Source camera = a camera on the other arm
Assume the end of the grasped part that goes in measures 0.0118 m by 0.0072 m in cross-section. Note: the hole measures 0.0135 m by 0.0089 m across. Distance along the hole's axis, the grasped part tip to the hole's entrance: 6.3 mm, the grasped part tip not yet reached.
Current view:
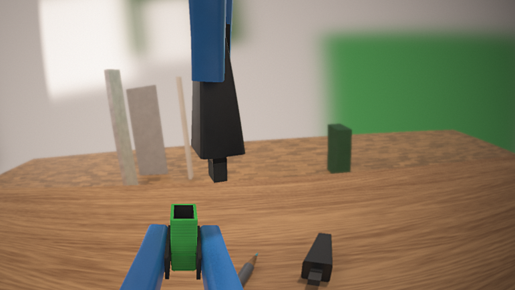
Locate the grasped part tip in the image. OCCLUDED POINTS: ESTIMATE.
[217, 178]
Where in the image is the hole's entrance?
[183, 211]
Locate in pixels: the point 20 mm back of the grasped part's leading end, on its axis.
[216, 141]
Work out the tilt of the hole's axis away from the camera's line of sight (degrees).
63
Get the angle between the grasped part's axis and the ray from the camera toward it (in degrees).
68
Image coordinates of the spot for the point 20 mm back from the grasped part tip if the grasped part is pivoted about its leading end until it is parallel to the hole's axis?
[219, 141]
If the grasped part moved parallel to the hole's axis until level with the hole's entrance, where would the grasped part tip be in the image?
[217, 189]
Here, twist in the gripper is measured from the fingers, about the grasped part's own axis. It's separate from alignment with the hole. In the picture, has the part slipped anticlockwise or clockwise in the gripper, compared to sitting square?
anticlockwise
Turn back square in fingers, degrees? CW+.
+23°
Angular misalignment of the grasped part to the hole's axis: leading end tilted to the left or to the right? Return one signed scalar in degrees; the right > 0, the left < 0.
5
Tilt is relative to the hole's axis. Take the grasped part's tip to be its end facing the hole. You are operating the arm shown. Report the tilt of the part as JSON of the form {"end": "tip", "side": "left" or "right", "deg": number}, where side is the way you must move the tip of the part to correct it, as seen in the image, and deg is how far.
{"end": "tip", "side": "left", "deg": 5}
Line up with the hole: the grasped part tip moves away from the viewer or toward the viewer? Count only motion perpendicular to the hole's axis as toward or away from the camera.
Toward
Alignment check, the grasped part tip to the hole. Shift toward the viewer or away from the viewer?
Toward
